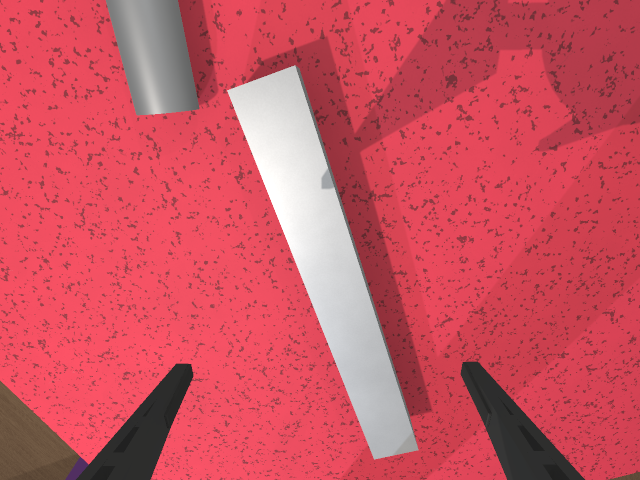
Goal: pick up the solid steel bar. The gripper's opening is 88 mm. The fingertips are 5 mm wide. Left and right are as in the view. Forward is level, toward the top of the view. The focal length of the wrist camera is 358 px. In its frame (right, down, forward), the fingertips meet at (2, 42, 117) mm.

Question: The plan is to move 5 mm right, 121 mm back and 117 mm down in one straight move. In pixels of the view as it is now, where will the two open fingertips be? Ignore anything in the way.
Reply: (272, 380) and (387, 380)

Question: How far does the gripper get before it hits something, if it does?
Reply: About 137 mm
